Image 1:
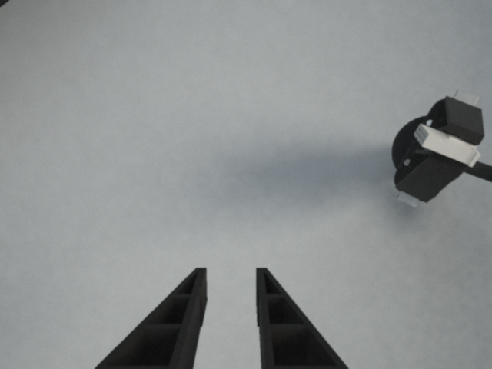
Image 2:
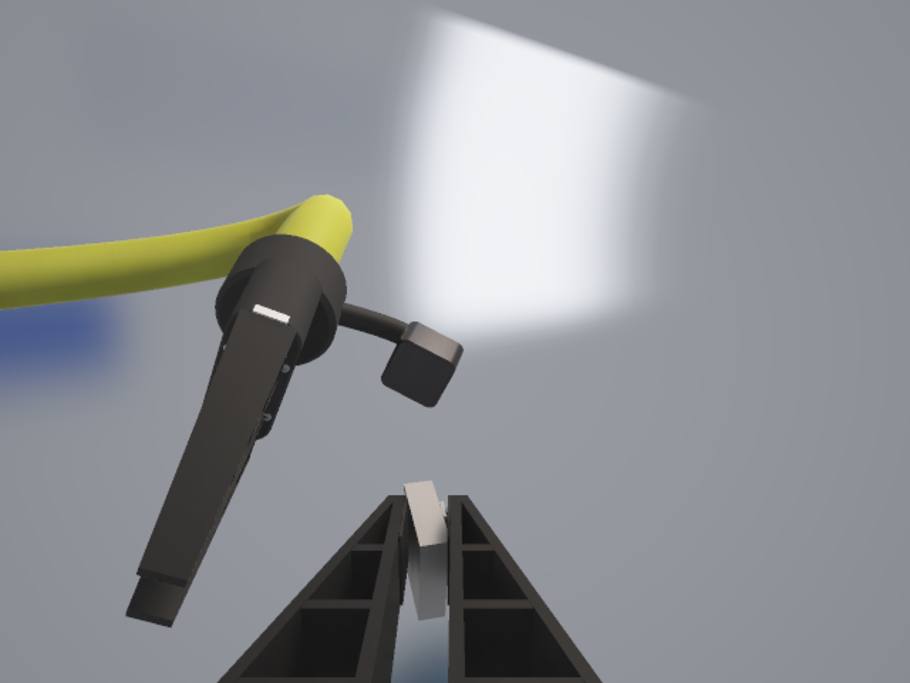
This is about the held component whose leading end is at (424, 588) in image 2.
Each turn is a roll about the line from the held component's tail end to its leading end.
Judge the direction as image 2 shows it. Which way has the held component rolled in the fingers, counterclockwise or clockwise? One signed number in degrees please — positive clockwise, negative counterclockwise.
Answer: -13.6

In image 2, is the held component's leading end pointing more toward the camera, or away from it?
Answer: Away

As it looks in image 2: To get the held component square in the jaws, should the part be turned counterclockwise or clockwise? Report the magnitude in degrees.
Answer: Clockwise, 13.6°

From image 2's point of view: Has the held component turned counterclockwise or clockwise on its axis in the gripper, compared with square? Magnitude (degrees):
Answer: Counterclockwise, 13.6°
